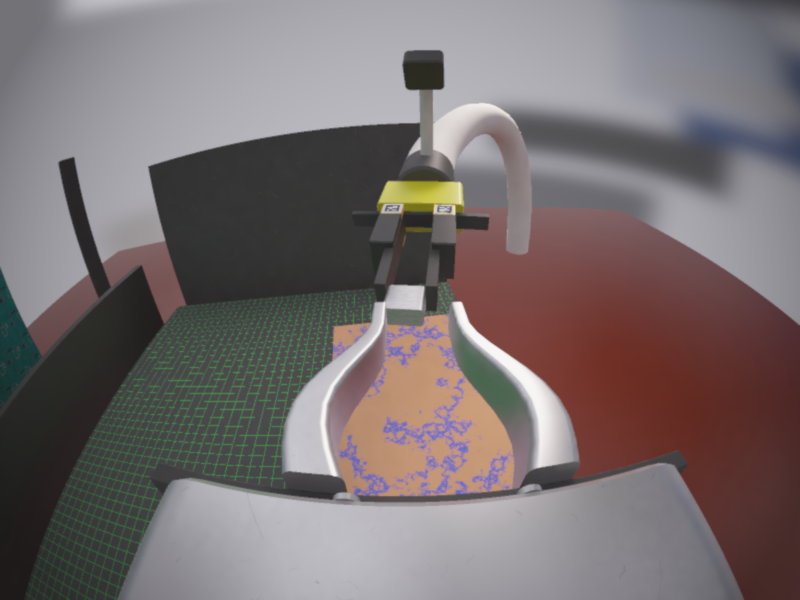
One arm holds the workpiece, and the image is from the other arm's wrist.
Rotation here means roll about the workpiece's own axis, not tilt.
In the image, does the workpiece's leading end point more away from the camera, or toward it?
Toward
